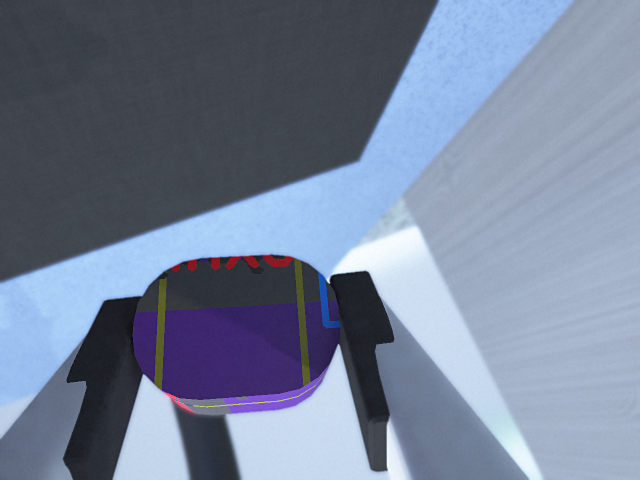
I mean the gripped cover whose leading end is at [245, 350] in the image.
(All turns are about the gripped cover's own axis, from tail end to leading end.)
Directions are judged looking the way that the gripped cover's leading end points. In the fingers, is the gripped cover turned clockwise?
yes
